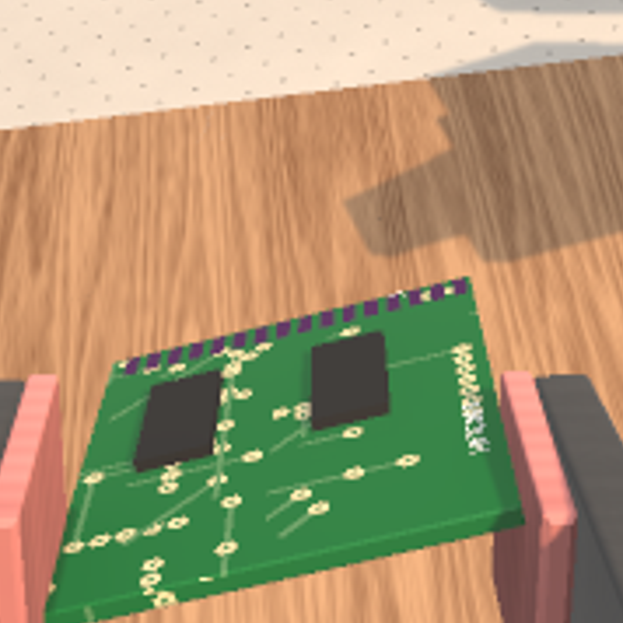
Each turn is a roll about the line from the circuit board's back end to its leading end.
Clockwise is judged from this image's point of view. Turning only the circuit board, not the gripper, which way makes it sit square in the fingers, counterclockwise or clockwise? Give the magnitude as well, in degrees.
Clockwise, 15 deg
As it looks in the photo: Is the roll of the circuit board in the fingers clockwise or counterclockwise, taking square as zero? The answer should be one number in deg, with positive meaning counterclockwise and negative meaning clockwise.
15
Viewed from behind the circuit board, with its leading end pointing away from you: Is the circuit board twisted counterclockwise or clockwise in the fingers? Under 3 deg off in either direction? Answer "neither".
Counterclockwise
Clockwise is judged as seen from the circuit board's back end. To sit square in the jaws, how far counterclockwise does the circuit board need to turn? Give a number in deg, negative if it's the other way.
-15
